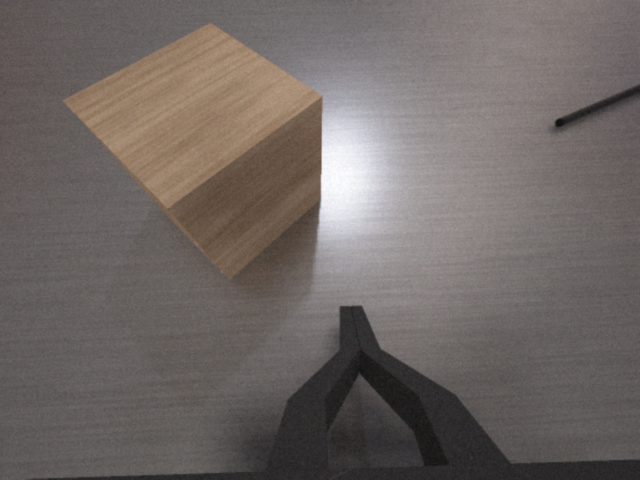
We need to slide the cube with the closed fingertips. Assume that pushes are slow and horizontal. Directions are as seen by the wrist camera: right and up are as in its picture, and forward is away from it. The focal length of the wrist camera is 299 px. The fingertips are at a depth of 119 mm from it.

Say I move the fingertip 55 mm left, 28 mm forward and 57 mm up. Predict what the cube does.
It slides along with almost no turn.

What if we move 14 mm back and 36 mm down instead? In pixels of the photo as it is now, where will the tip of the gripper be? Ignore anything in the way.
(354, 429)
